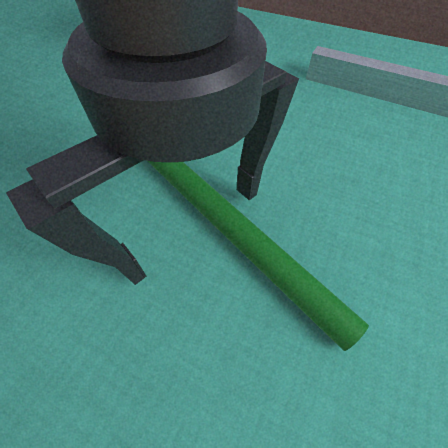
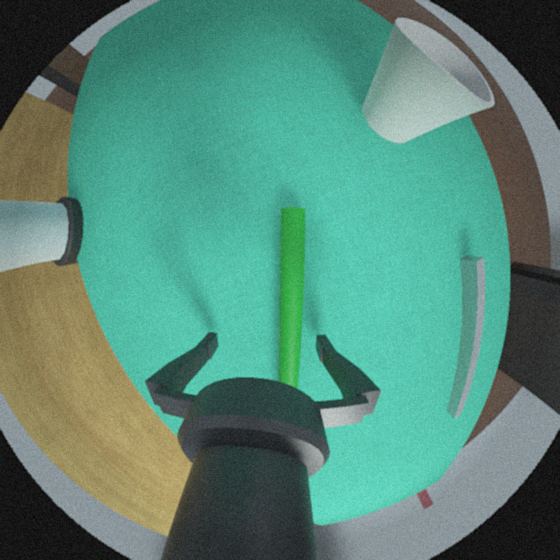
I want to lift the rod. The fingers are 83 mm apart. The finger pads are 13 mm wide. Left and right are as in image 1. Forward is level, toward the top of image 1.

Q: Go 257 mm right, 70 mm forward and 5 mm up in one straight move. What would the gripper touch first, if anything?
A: The rod
